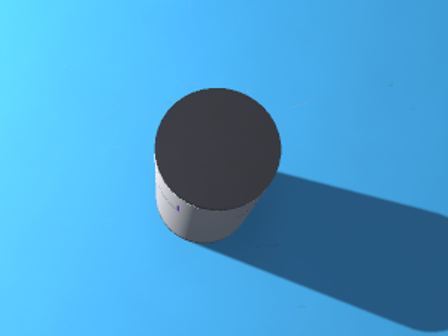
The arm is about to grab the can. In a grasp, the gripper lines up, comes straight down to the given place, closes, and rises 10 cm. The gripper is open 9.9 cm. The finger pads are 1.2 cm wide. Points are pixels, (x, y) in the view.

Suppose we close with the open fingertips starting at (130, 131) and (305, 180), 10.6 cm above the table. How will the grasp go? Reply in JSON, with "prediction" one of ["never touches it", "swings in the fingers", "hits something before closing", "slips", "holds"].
{"prediction": "holds"}
